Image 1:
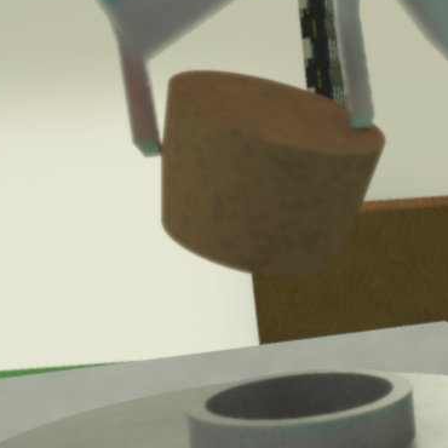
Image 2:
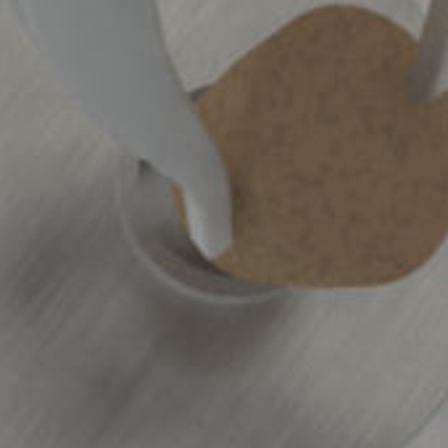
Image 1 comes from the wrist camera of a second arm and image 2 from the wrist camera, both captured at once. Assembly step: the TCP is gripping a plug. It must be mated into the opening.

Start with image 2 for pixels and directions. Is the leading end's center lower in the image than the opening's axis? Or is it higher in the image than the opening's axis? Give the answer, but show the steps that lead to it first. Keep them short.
Leading end at [258, 181], opening at [236, 179]
Gap along the axis ≈ 29.3 mm
Pushed straight in, it lands at [228, 223]
Its miss has a component of 44.0 px down in the image
Scale that way ≈ 5.79 px/mm
Offset = 44.0 / 5.79 = 7.6 mm
=> lower
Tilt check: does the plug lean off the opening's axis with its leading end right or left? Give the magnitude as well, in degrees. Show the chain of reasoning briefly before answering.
Leading end at [258, 181]
20 mm back along its center line: [346, 151]
If it were straight, that would be at [285, 142]
The difference has a component of 64.1 px right
At about 7.69 px/mm, that's 64.1 / 7.69 = 8.3 mm
Its back end leans asin(8.3 / 20) = 25° that way, so its leading end points left
=> 25° left
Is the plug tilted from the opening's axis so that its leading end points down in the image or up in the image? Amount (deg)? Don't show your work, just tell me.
1° up
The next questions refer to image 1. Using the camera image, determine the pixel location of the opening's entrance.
[300, 394]
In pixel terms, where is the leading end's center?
[249, 238]
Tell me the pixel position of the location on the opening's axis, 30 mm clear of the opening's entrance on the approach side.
[282, 229]
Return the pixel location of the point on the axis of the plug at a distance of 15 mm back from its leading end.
[268, 156]
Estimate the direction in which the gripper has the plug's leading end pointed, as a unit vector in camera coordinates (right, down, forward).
[-0.30, 0.85, 0.43]
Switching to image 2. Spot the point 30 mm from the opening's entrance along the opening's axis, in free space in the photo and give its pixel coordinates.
[268, 128]
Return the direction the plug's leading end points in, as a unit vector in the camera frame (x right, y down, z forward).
[-0.49, 0.01, 0.87]
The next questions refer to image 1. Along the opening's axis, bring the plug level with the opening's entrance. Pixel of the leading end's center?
[267, 404]
